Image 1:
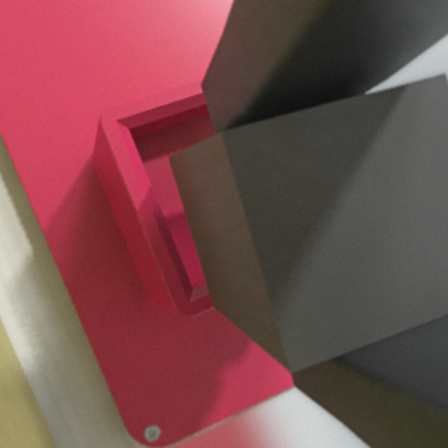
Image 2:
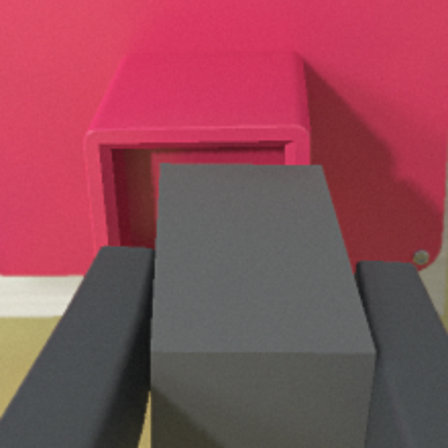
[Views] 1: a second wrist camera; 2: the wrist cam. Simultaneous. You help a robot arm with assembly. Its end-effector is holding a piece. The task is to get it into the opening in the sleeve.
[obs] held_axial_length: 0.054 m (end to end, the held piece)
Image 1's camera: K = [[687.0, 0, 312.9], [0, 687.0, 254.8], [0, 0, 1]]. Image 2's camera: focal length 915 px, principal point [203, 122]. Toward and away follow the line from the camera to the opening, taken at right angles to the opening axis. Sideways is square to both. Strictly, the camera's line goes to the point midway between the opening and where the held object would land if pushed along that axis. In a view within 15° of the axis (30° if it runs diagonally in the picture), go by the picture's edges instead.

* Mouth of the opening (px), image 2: [200, 229]
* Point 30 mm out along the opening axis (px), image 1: [284, 157]
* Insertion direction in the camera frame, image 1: [-0.33, 0.02, 0.94]

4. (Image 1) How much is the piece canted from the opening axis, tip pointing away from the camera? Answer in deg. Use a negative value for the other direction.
3
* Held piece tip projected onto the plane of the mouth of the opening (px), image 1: [259, 212]

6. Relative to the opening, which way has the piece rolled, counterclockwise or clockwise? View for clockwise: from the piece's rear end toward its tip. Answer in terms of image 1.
Clockwise

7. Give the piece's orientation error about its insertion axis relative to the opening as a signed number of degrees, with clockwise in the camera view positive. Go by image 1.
4°
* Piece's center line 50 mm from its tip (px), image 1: [358, 219]
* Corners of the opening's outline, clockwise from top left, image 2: [109, 153], [285, 150], [287, 301], [123, 302]
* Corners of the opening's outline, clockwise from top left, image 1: [129, 127], [285, 76], [342, 228], [194, 289]
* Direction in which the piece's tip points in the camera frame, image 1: [-0.31, -0.08, 0.95]
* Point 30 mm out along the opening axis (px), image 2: [188, 316]
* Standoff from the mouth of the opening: 3.7 mm
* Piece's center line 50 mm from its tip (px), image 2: [256, 418]

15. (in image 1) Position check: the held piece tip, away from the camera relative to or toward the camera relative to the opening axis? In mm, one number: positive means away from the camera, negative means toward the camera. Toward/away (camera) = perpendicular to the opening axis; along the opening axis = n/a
1.0

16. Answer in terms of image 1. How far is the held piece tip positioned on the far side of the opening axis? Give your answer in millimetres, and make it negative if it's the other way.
1.0
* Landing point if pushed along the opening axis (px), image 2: [238, 224]
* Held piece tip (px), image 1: [264, 211]
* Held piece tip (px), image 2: [237, 233]
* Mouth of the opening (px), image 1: [241, 180]
